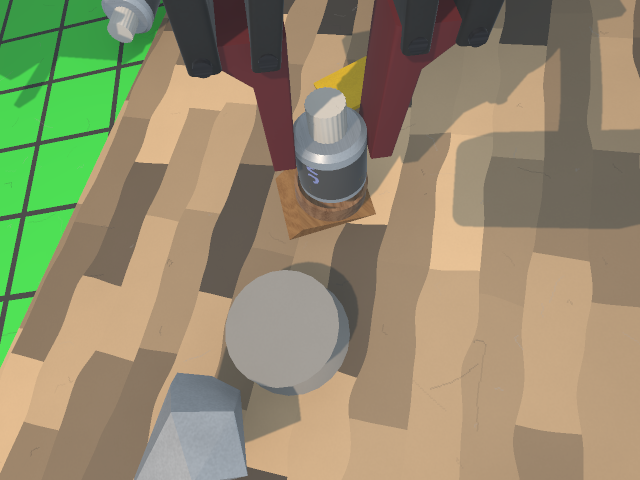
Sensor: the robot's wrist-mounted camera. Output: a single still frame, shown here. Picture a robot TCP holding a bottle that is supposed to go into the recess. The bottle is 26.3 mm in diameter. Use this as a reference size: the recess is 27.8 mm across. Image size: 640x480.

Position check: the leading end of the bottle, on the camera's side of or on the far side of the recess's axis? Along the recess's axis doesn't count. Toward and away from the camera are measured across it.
camera's side
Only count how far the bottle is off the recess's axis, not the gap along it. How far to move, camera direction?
3 mm away from the camera.
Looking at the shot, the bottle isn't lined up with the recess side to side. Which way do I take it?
Left
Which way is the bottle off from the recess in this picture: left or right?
right
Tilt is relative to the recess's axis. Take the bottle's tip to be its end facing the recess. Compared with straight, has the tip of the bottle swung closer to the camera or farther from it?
closer
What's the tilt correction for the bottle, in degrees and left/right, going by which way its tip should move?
6° left
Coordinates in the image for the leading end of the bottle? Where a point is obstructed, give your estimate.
[333, 177]
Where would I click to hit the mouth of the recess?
[331, 178]
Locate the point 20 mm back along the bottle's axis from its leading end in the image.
[329, 144]
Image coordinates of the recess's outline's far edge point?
[332, 151]
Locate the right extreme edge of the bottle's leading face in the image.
[361, 177]
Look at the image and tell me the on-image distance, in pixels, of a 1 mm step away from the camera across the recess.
2.1
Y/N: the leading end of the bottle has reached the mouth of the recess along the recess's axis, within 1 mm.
no
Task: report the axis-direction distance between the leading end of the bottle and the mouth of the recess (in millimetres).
5
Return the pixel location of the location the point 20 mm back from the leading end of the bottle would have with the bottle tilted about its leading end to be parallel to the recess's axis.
[335, 146]
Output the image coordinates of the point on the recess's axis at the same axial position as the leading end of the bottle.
[331, 171]
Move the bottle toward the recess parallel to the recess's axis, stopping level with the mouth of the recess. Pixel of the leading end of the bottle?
[332, 184]
